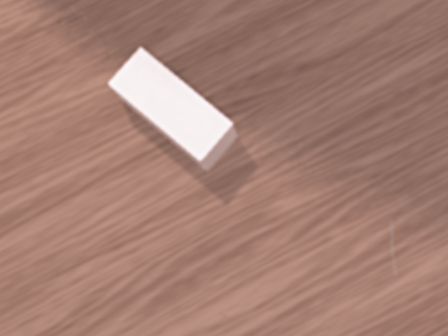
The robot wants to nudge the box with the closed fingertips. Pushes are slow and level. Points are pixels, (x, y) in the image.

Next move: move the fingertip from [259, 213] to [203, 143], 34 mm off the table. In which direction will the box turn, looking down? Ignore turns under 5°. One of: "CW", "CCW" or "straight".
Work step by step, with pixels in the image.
In the image, it goes mostly up.
The center of mass is at [174, 110]. Projected to the push's height, it's at [171, 106].
The push's line passes through the center of mass.
Pushing up, through the center of mass, slides it with almost no turn.
Answer: straight
